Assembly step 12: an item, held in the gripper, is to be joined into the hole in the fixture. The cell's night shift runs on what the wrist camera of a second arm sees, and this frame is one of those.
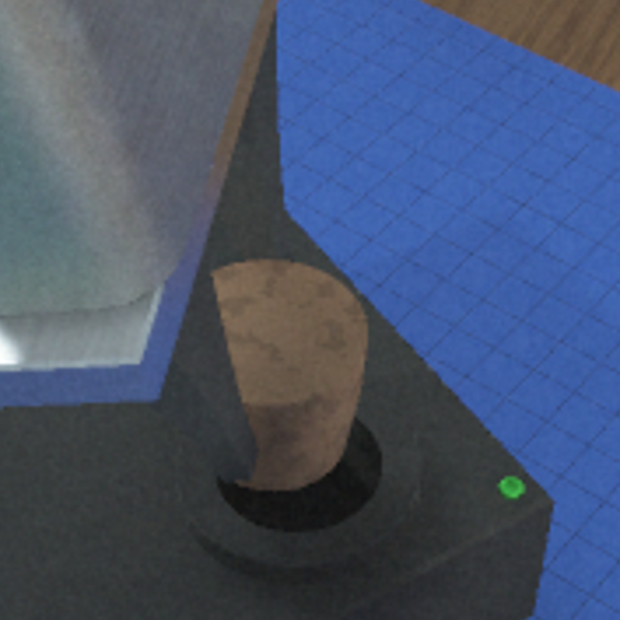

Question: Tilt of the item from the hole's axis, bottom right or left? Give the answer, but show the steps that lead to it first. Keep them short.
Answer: Bottom at [274, 433]
20 mm back along its center line: [269, 342]
If it were straight, that would be at [263, 341]
The difference has a component of 6.0 px right
At about 6.7 px/mm, that's 6.0 / 6.7 = 0.9 mm
Its upper end leans asin(0.9 / 20) = 3° that way, so its bottom points left
=> Left

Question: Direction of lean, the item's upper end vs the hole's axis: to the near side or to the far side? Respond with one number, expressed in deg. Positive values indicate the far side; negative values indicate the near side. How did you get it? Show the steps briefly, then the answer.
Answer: If it were straight, the item would be seen about 42° from end-on
It's seen about 42° from end-on
Its upper end leans 42 - 42 = 0°
=> 0

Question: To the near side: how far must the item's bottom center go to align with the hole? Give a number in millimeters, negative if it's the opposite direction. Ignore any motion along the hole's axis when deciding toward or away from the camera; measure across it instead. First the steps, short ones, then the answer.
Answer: Bottom at [274, 433], hole at [298, 464]
Gap along the axis ≈ 7.3 mm
Pushed straight in, it lands at [277, 463]
Its miss has a component of 3.1 px to the far side
Scale that way ≈ 4.58 px/mm
Offset = 3.1 / 4.58 = 0.7 mm
=> 0.7

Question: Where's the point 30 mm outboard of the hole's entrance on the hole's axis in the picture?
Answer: [285, 328]

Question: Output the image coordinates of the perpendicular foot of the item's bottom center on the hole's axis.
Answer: [295, 435]
